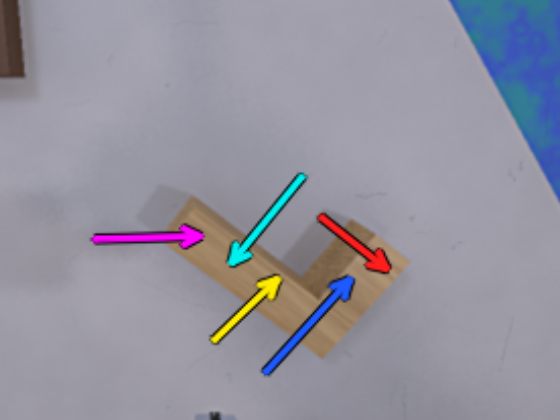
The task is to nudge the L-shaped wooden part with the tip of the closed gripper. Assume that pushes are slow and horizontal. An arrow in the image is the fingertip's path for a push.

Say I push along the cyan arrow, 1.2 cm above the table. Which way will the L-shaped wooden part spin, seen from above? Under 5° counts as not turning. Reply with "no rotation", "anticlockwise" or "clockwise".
anticlockwise
